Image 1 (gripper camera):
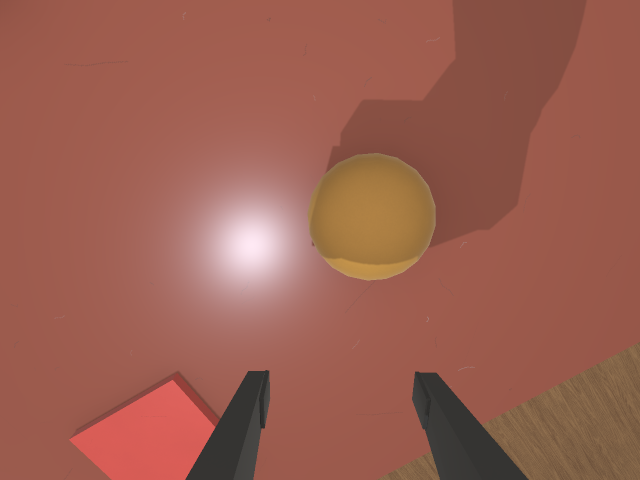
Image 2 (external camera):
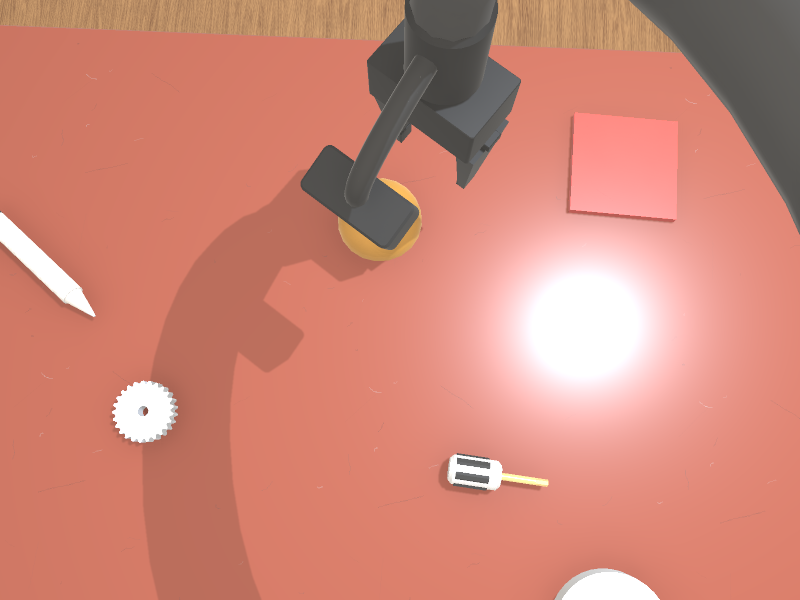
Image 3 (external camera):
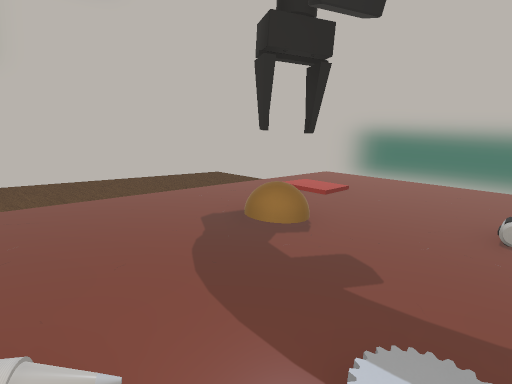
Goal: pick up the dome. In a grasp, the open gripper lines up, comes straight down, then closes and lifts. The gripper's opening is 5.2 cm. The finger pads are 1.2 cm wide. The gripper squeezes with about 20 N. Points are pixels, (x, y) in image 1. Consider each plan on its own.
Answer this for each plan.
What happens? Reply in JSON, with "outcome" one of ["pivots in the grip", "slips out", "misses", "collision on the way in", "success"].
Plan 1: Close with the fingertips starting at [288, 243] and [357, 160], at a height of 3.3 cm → {"outcome": "misses"}
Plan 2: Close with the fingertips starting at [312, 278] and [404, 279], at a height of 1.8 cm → {"outcome": "slips out"}
